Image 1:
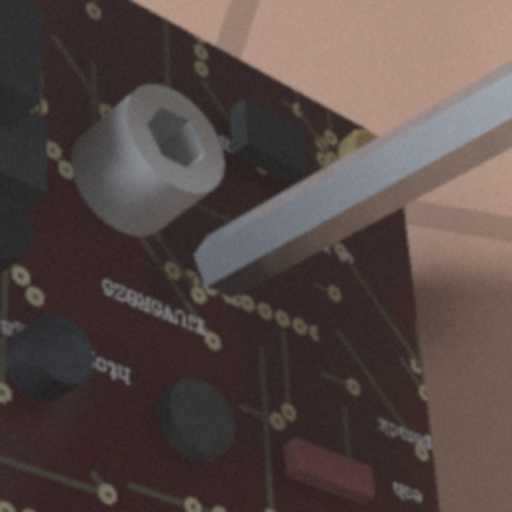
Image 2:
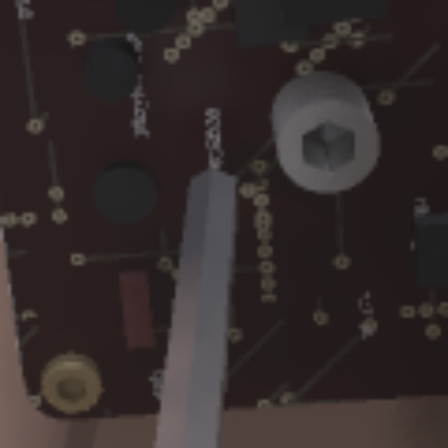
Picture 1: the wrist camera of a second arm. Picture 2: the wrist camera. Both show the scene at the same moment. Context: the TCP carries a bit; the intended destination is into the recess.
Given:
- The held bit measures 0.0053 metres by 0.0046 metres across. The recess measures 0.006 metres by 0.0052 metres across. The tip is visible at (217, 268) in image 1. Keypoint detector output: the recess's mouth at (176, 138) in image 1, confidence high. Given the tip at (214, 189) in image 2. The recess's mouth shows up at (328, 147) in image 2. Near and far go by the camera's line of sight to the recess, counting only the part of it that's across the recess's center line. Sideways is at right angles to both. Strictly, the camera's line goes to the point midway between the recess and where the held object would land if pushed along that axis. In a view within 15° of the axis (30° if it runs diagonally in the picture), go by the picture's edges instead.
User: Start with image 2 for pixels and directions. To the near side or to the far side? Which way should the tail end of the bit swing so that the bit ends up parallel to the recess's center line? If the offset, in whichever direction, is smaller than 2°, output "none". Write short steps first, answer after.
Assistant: Tip at (214, 189)
30 mm back along its center line: (196, 369)
If it were straight, that would be at (232, 361)
The difference has a component of 3.1 px to the far side
At about 10.46 px/mm, that's 3.1 / 10.46 = 0.3 mm
Its tail end leans asin(0.3 / 30) = 1° that way, so its tip points to the near side
Answer: none
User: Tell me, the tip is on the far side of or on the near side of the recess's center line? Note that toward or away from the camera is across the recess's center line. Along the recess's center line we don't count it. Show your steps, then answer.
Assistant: Image 2: tip at (214, 189), recess at (328, 147)
Image 1: tip at (217, 268), recess at (176, 138)
Let g be the gap along the axis, d the offset away from image 2's camera, and s the offset to the right in image 2
s ≈ -11.9 mm
In image 2 it looks 1.3 mm out along the axis: 0.46 g + 0.89 d + 0.08 s = 1.3
In image 1 it looks -3.9 mm out along the axis: 0.8 g + 0.41 d + 0.43 s = -3.9
Solving: g = 0.3 mm, d = 2.4 mm
Answer: far side
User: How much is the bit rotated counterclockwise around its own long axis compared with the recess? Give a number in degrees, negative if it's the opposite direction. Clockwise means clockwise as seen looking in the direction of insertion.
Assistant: 0
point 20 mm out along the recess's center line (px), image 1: (344, 3)
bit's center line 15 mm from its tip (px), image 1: (351, 193)
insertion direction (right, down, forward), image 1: [-0.69, 0.44, 0.58]
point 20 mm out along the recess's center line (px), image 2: (356, 249)
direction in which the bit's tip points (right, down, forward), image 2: [0.14, -0.36, 0.92]
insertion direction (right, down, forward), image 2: [0.04, -0.33, 0.94]
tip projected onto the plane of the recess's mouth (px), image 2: (214, 187)
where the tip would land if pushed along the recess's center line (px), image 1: (214, 270)
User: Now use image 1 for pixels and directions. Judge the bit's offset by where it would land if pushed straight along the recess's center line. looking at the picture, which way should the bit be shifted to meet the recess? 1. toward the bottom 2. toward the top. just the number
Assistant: 2
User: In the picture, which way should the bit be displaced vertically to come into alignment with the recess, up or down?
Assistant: Up
